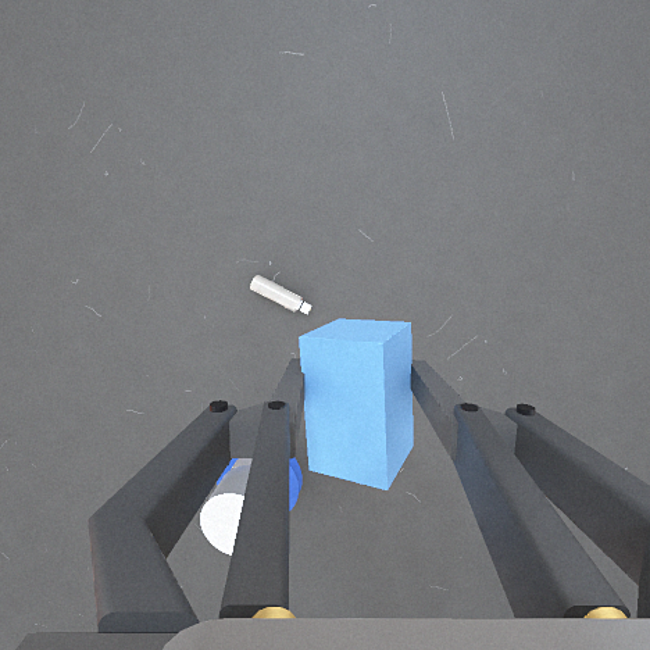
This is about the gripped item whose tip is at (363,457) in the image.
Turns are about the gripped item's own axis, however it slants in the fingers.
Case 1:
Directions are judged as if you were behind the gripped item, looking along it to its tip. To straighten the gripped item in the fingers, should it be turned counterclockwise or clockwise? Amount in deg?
counterclockwise, 28.0°
